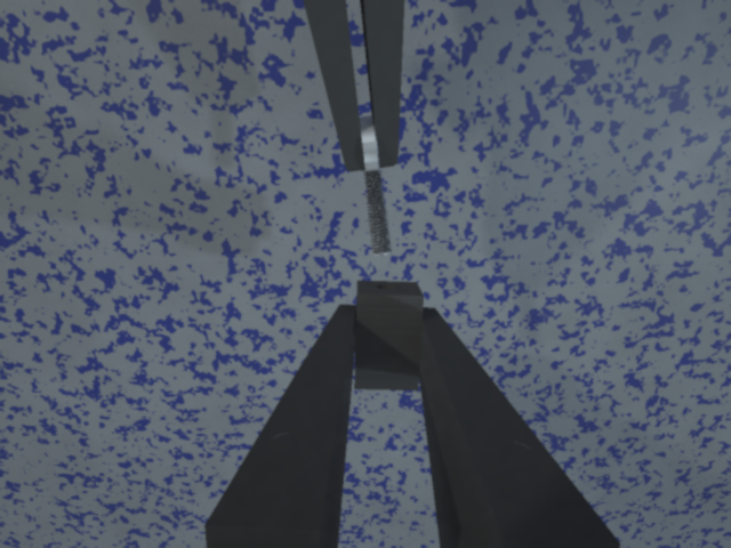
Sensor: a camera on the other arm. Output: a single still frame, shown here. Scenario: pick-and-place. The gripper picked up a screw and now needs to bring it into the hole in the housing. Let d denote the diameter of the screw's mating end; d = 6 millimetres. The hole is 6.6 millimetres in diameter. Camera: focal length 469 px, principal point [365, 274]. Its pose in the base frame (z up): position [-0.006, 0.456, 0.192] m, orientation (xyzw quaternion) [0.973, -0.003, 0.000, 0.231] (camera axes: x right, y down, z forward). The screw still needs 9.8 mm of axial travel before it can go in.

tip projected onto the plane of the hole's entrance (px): [380, 286]
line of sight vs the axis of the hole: 76°
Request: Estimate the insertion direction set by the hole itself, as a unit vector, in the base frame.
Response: [-0.04, -0.97, 0.25]
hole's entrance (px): [387, 286]
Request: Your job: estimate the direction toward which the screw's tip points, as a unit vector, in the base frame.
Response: [0.12, -0.96, 0.24]
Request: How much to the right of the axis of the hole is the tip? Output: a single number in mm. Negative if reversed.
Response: -2.0
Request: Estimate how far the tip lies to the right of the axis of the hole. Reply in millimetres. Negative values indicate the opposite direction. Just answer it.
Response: -2.0
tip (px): [381, 253]
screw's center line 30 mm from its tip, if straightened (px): [385, 144]
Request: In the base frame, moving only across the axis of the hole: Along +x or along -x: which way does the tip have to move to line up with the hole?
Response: +x
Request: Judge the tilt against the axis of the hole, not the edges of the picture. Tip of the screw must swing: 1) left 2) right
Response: 1
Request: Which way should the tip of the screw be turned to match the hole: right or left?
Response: Left
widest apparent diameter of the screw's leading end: 20 px
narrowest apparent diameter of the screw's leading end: 4 px
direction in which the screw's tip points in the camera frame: [0.12, 0.97, 0.22]
